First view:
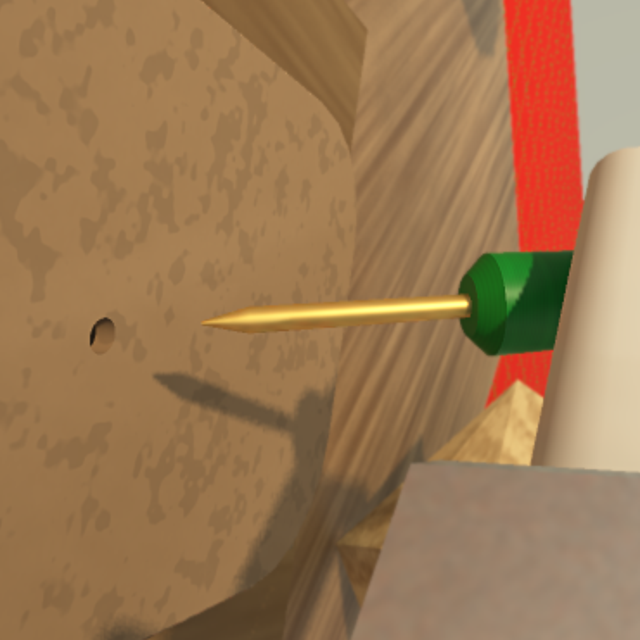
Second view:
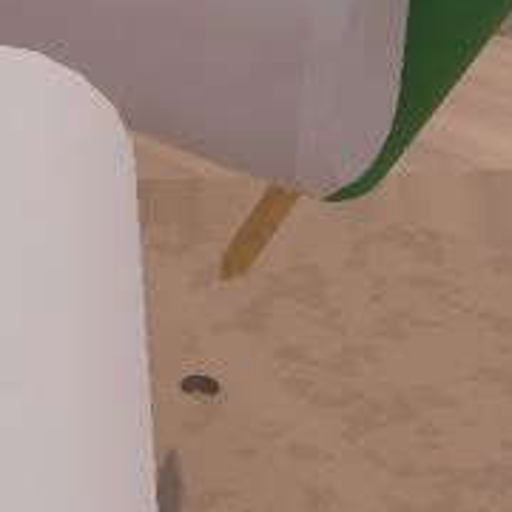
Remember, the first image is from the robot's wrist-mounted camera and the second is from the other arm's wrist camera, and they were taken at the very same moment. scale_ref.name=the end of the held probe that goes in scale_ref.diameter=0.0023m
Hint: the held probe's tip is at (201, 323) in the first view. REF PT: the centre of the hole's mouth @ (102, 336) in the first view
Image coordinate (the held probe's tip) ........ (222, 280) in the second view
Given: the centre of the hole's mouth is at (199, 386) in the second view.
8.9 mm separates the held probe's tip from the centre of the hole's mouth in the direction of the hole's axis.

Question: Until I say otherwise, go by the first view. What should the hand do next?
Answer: Swing the held probe's tail end 8.8 degrees down in the image and 31.5 degrees closer to the camera, pivoting on its tip. Move the held probe 1.6 mm down in the image and 1.6 mm farther from the camera. Then slide it straight in.
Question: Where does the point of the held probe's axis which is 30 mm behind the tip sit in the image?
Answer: (541, 301)
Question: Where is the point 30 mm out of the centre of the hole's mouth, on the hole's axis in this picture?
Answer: (461, 358)
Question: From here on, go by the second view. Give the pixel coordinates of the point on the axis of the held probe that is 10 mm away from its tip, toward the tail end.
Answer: (260, 224)
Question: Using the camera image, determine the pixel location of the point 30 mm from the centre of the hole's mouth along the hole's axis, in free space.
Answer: (221, 54)
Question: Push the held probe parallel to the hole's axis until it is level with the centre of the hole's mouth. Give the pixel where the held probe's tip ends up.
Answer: (215, 372)
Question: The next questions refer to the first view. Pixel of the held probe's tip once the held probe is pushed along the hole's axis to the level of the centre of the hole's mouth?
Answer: (92, 316)
